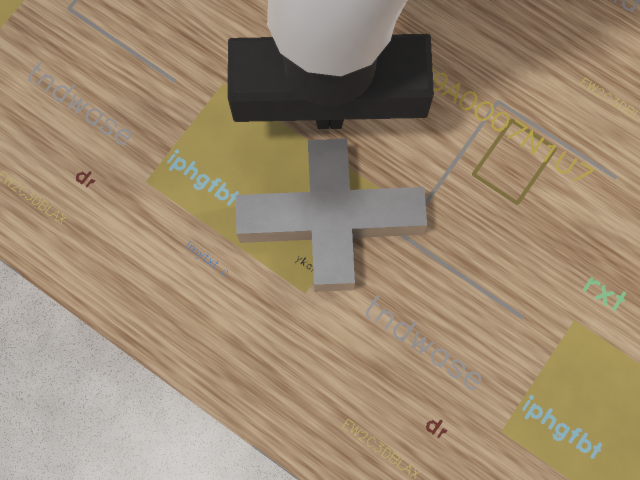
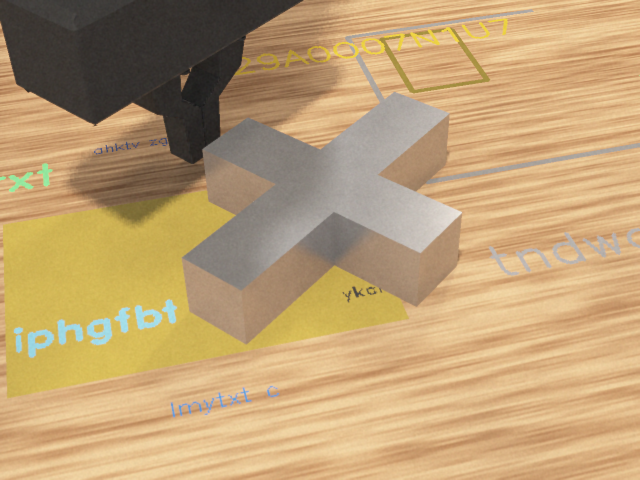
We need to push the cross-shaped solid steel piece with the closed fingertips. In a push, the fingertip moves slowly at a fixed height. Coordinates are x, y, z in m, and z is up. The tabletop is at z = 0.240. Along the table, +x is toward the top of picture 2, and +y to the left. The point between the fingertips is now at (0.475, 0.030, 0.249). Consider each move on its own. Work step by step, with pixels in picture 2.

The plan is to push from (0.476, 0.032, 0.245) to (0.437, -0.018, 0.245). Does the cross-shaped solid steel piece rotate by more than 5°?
Center of mass: (327, 206)
Path: (192, 154) to (296, 205)
Looking along the push, its line passes 0.002 m left of the center of mass.
That leaves almost no lever to turn it.
Answer: No

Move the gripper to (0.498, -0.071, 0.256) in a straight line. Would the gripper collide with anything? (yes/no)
Path of the gripper's tip: (195, 148) to (411, 104)
Height above the table: 0.009 m to 0.016 m
After 0.025 m, a finger hits the cross-shaped solid steel piece at (248, 117).
Answer: yes

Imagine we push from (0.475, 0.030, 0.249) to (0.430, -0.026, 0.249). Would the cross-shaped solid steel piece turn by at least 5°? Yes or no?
Center of mass: (327, 206)
Path: (195, 148) to (315, 209)
Looking along the push, its line passes 0.001 m left of the center of mass.
That leaves almost no lever to turn it.
Answer: No

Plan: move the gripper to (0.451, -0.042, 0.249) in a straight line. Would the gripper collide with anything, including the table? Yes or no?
Path of the gripper's tip: (195, 148) to (351, 177)
Height above the table: 0.009 m to 0.009 m
After 0.016 m, a finger hits the cross-shaped solid steel piece at (247, 117).
Answer: Yes

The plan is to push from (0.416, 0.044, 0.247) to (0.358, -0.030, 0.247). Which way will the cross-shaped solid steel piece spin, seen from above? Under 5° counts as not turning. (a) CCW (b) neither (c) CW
Center of mass: (327, 206)
Path: (149, 236) to (326, 333)
Looking along the push, its line passes 0.053 m right of the center of mass.
Pushing on the right turns it counterclockwise.
Answer: a

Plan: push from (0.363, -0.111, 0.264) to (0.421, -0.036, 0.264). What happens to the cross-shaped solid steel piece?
Center of mass: (327, 206)
Path: (545, 290) to (339, 195)
The line of the push goes through the center of mass.
That leaves almost no lever to turn it.
Answer: It slides along with almost no turn.
